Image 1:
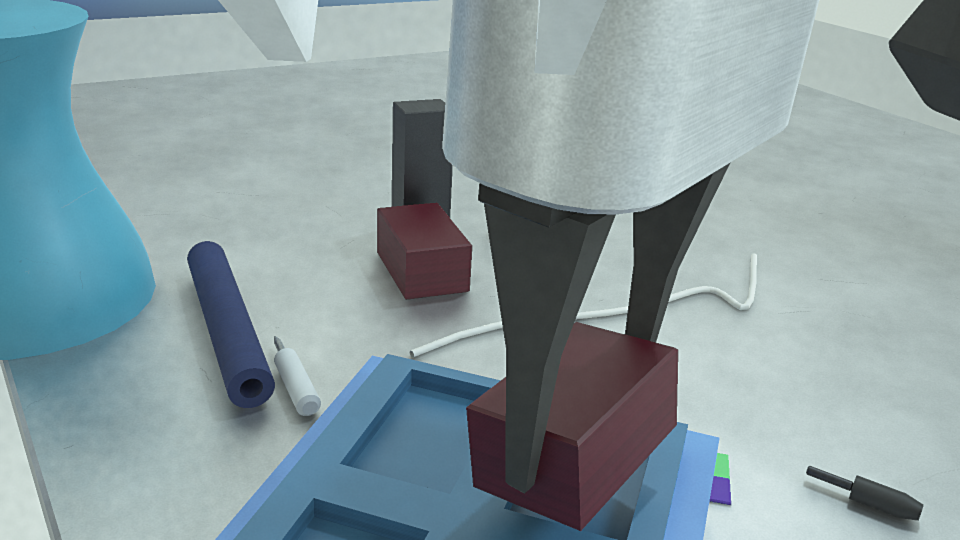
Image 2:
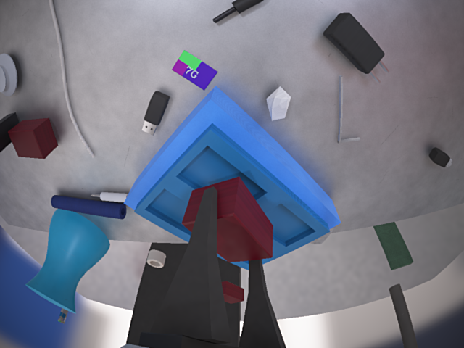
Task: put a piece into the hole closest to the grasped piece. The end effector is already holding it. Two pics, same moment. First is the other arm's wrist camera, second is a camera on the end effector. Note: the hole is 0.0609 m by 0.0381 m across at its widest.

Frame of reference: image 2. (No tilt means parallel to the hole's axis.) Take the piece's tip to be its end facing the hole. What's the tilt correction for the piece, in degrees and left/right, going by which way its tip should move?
5° left
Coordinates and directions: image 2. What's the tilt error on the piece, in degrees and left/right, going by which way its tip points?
5° right
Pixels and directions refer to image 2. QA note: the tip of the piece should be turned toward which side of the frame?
Left
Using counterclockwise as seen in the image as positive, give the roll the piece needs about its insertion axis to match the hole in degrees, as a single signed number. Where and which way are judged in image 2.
18
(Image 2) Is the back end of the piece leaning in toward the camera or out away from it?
away
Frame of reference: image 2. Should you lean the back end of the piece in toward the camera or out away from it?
toward
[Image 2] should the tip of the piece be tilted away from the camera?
yes
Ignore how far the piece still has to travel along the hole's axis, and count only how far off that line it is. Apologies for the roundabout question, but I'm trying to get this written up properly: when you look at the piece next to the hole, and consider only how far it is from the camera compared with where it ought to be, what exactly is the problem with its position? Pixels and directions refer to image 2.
It's too far from the camera
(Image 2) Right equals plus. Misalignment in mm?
11.1 mm
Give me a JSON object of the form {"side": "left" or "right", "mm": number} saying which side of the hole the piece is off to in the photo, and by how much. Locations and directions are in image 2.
{"side": "right", "mm": 11.1}
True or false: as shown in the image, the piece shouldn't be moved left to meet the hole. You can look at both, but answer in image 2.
False
